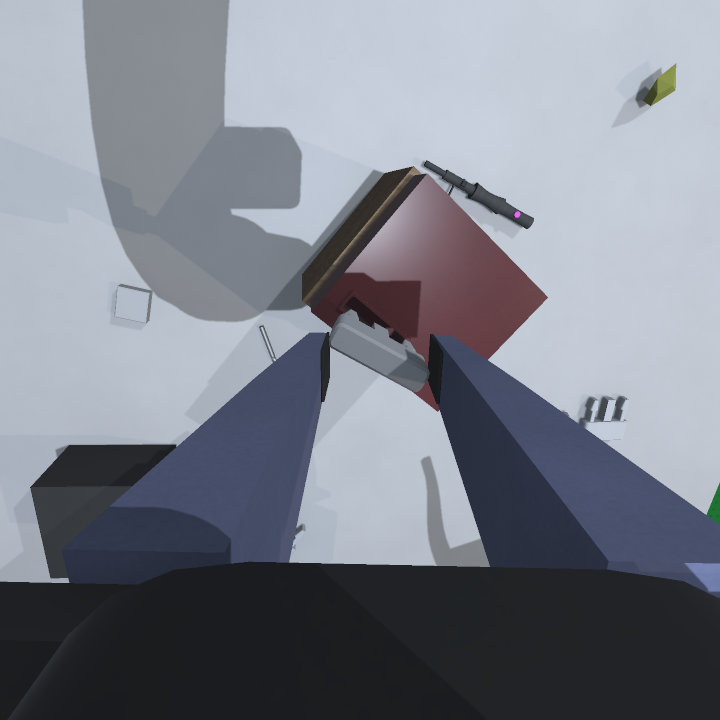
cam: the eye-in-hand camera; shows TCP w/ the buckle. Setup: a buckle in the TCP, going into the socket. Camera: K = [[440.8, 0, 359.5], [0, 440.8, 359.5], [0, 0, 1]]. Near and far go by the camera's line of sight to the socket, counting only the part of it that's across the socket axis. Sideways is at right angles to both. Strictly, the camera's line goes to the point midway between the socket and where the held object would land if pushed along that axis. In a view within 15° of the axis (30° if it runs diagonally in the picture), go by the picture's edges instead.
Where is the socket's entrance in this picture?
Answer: (375, 324)
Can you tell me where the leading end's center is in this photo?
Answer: (377, 332)
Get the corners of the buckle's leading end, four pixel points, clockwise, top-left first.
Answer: (350, 308), (411, 342), (403, 355), (342, 322)
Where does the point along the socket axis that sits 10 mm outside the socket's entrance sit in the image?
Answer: (378, 331)
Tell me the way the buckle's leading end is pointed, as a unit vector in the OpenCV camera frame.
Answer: [0.01, -0.31, 0.95]
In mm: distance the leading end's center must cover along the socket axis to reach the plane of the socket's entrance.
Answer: 17 mm
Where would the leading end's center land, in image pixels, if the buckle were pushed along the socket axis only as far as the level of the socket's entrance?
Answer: (370, 321)
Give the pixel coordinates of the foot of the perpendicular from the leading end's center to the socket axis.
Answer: (381, 336)
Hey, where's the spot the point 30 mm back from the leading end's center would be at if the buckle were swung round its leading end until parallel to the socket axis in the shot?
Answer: (391, 358)
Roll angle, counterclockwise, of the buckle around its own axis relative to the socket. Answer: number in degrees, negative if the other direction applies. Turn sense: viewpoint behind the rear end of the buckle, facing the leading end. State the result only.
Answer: 11.6
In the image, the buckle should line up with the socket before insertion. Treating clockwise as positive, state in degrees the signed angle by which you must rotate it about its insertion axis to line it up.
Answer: +11.6°
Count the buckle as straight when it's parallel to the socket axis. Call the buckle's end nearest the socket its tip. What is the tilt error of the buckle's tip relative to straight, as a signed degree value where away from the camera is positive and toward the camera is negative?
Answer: +6.1°
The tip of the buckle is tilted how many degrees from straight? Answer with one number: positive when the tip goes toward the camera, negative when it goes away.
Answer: -6.1°
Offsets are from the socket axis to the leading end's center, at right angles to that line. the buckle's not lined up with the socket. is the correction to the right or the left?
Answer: to the right
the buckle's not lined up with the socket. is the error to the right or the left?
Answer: to the left
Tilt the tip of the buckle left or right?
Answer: Left
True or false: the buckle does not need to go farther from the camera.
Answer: False
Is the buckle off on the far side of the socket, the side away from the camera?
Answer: No
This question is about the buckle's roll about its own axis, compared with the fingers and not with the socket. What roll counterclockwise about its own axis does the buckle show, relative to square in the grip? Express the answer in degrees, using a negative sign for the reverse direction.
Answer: -28.6
